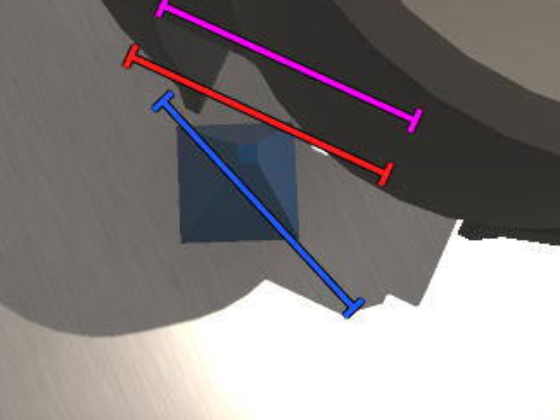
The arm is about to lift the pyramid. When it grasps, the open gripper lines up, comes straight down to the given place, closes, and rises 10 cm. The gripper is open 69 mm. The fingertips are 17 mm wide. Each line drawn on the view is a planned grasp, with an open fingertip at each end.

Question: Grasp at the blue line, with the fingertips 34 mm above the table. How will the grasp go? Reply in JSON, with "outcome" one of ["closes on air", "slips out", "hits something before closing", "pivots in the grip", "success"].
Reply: {"outcome": "success"}
